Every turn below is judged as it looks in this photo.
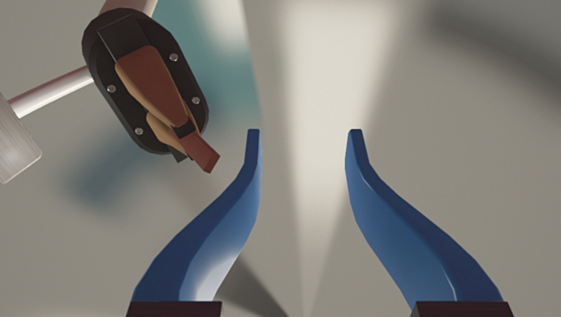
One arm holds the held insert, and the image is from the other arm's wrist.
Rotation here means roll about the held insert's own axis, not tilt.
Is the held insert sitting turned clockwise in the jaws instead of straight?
No

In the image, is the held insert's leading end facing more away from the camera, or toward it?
Toward

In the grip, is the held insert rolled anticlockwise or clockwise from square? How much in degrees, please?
Anticlockwise, 32°
